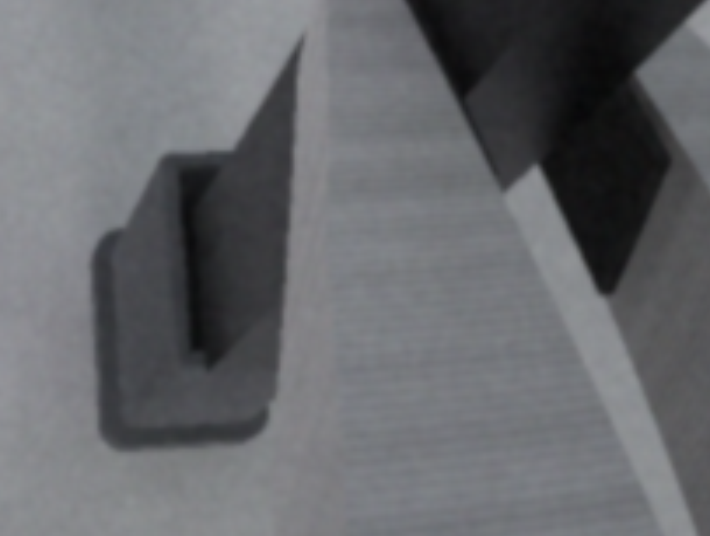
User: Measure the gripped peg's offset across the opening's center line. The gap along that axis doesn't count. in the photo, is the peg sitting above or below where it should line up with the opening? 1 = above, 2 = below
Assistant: 2
